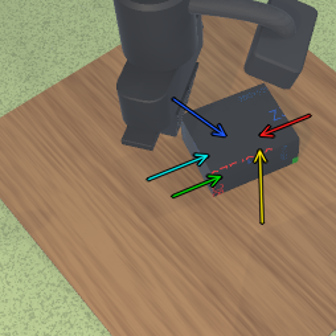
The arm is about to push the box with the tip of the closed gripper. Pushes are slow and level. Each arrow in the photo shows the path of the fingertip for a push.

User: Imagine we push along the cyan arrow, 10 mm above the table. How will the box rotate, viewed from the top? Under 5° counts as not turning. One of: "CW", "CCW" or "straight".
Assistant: straight
